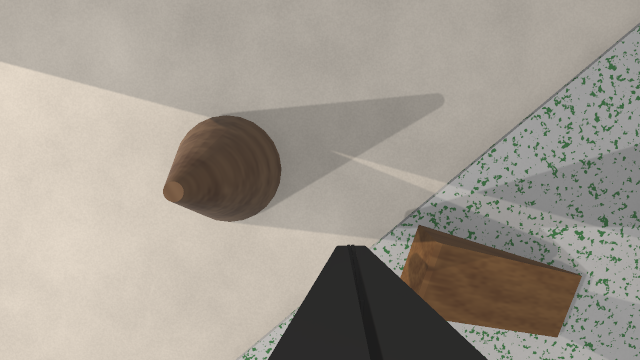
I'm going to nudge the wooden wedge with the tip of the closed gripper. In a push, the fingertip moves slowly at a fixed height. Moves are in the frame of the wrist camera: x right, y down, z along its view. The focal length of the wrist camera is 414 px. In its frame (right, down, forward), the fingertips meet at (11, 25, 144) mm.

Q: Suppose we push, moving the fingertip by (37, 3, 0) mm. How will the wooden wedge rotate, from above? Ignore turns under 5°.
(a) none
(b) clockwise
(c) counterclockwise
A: b
